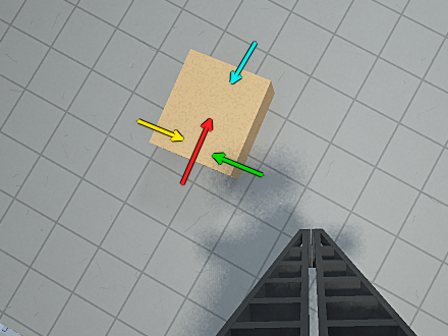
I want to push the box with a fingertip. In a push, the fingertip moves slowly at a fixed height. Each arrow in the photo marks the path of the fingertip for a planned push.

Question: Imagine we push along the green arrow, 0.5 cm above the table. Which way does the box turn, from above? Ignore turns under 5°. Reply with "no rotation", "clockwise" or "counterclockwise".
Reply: clockwise
